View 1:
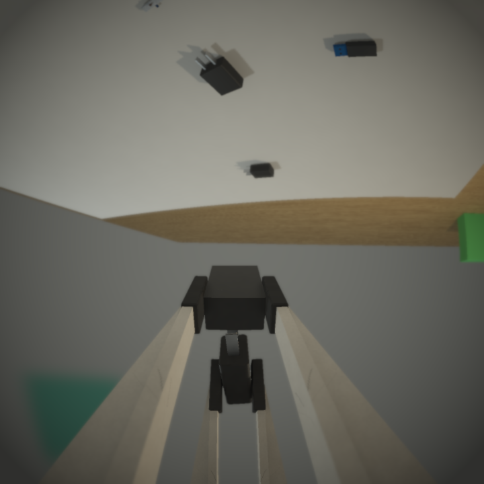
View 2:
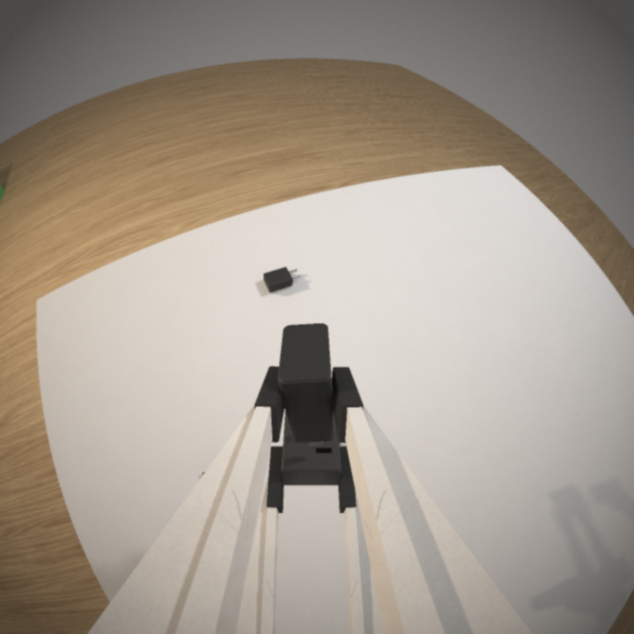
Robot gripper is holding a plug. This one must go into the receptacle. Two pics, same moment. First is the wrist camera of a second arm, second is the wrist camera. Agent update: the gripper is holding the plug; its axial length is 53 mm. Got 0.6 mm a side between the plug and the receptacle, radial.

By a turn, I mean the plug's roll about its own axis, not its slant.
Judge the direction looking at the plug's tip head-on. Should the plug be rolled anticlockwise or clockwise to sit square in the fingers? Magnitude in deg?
0°
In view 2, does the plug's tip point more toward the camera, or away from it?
Away
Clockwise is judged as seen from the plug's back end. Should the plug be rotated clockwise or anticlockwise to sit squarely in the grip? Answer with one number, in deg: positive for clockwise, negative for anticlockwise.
0
